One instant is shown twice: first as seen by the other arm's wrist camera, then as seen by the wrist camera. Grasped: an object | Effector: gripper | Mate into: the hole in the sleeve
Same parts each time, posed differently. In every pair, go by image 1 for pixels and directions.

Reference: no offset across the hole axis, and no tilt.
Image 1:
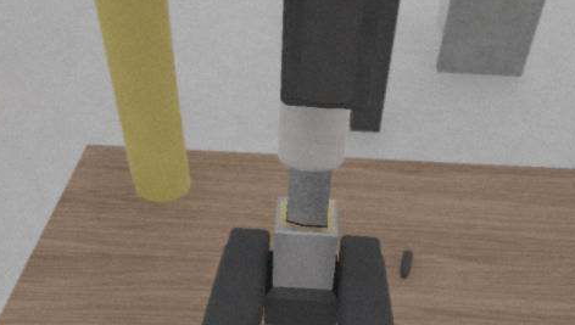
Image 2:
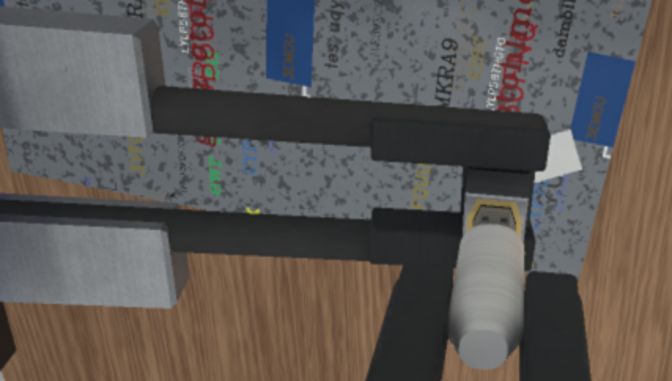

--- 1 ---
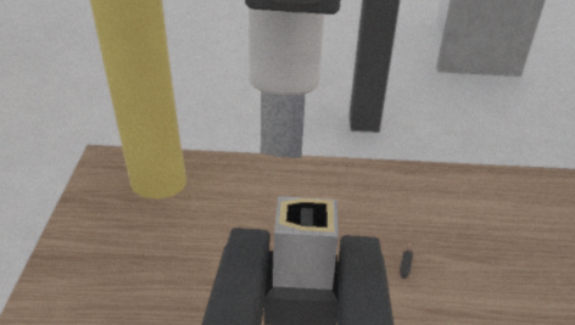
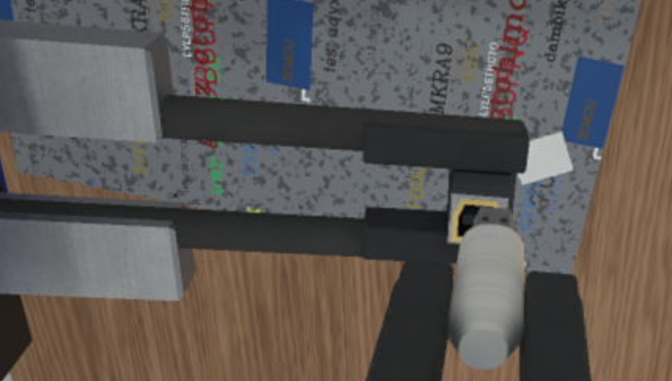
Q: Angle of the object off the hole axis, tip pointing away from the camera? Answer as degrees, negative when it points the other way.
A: 0
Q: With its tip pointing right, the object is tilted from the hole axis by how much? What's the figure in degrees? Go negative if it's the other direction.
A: 0
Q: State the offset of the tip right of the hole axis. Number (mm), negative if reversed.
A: -5
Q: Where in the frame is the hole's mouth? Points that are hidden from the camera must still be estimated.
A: (306, 214)
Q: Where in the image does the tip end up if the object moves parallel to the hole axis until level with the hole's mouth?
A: (279, 202)
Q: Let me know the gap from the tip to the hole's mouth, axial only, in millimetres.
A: 12
